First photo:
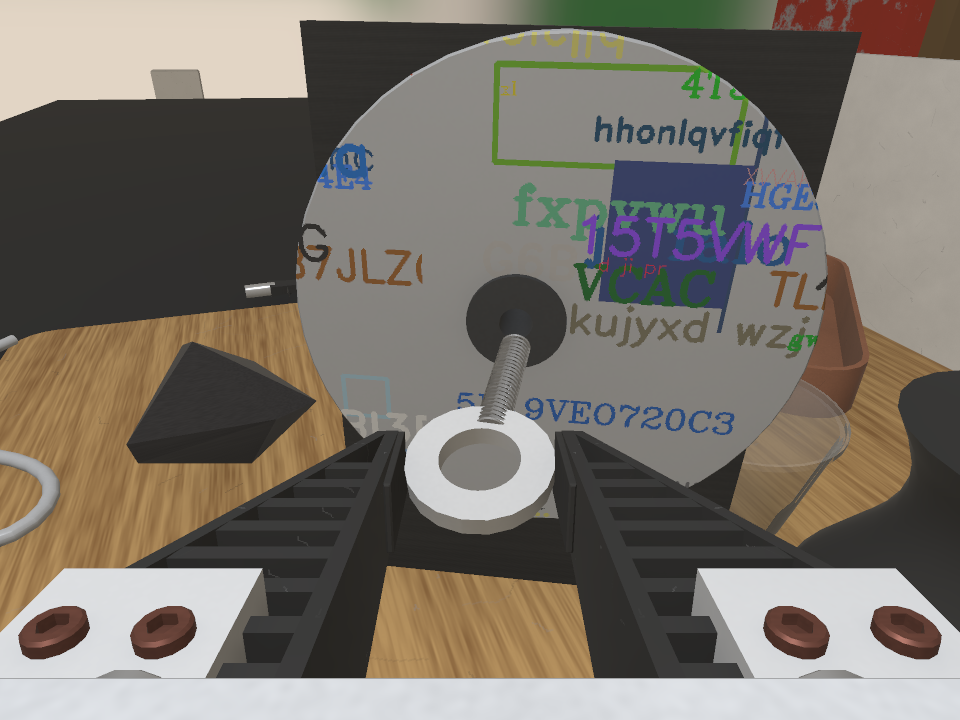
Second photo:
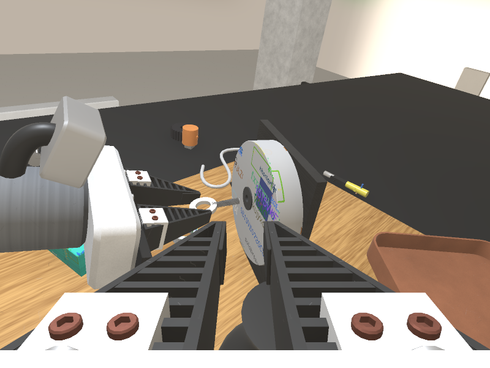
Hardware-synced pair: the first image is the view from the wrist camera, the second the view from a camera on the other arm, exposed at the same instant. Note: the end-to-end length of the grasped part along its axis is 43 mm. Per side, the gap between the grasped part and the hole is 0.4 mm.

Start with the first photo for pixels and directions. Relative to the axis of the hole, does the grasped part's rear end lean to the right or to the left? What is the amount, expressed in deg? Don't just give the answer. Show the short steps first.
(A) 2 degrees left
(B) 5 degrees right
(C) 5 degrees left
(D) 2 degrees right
Tip at (515, 345)
30 mm back along its center line: (481, 460)
If it were straight, that would be at (503, 436)
The difference has a component of 18.4 px to the left
At about 6.47 px/mm, that's 18.4 / 6.47 = 2.8 mm
Its rear end leans asin(2.8 / 30) = 5° that way, so its tip points to the right
Answer: C
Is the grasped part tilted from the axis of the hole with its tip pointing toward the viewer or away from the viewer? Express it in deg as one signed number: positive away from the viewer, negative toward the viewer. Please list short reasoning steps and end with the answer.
If it were straight, the grasped part would be seen about 28° from end-on
It's seen about 39° from end-on
Its rear end leans 39 - 28 = 11° away from the viewer, so its tip points toward the viewer
Answer: -11
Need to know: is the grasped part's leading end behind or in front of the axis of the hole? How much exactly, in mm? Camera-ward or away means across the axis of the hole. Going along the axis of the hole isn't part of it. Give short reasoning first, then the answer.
The first photo: tip at (515, 345), hole at (515, 324)
The second photo: tip at (239, 200), hole at (246, 198)
Let g be the gap along the axis, d the offset away from the first photo's camera, and s the offset to the right in the first photo
s ≈ 0.6 mm
In the first photo it looks 4.1 mm out along the axis: 0.43 g + 0.9 d - 0.01 s = 4.1
In the second photo it looks 6.7 mm out along the axis: 0.94 g + 0.23 d - 0.26 s = 6.7
Solving: g = 7.0 mm, d = 1.2 mm
Answer: 1.2 mm behind
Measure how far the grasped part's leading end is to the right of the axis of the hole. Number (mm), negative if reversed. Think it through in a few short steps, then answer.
Tip at (515, 345), hole at (515, 324)
Gap along the axis ≈ 7.0 mm
Pushed straight in, it lands at (518, 329)
Its miss has a component of 3.1 px to the right
Scale that way ≈ 4.93 px/mm
Offset = 3.1 / 4.93 = 0.6 mm
Answer: 0.6
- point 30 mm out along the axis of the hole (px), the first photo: (503, 404)
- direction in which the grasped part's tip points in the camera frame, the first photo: [0.22, -0.62, 0.75]
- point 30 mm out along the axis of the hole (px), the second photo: (213, 201)
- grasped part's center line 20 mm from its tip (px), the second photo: (216, 204)
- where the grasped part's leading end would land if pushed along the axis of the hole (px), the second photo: (246, 200)
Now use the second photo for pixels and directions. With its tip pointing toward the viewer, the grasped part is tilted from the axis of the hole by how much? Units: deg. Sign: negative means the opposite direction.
12
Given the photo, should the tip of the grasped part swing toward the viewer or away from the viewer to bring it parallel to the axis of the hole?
away
